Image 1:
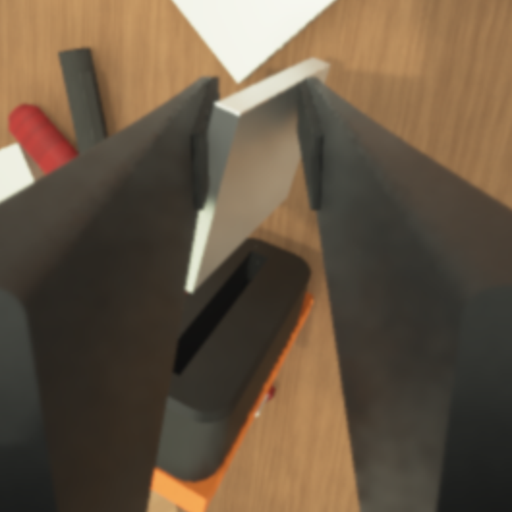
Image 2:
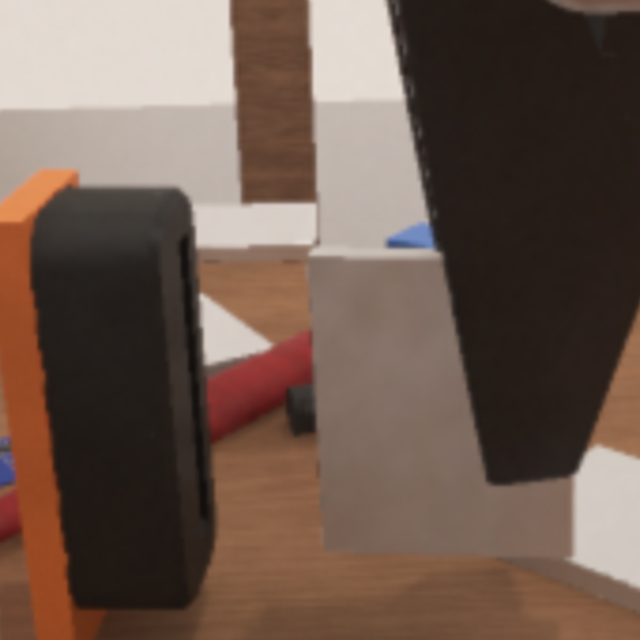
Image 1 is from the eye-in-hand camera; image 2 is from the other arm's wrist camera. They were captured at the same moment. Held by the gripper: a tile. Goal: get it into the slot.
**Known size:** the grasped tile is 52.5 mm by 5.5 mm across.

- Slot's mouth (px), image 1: (221, 302)
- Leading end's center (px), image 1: (238, 232)
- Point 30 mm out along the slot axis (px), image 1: (242, 204)
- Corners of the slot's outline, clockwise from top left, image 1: (251, 250), (268, 258), (179, 376), (156, 364)
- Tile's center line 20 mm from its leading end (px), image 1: (257, 166)
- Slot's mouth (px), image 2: (194, 389)
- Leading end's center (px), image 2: (318, 403)
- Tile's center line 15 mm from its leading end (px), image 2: (407, 405)
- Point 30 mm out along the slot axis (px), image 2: (376, 391)
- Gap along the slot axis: 20 mm
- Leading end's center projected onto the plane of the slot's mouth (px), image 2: (196, 401)
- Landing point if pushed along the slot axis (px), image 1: (224, 296)

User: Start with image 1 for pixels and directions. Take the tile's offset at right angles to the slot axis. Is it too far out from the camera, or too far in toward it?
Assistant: Too far out from the camera, 3 mm.

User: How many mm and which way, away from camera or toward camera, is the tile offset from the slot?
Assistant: 3 mm away from the camera.

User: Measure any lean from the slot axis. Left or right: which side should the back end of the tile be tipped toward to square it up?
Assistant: Left

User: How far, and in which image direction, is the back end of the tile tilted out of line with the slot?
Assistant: 3.6° to the right

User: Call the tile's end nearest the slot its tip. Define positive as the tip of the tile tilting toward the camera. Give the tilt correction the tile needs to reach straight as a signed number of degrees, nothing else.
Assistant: 2.7

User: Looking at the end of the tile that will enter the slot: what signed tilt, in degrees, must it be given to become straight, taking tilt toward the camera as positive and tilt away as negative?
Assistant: 2.7°

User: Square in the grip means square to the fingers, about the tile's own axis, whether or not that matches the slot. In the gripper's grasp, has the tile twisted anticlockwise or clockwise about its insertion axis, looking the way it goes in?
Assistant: Clockwise

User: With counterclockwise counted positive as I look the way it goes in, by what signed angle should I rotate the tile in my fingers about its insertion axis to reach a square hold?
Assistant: 26.1°

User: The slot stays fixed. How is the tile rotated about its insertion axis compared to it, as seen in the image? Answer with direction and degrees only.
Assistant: clockwise 2.8 degrees

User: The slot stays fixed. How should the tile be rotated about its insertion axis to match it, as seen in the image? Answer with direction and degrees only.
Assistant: counterclockwise 2.8 degrees
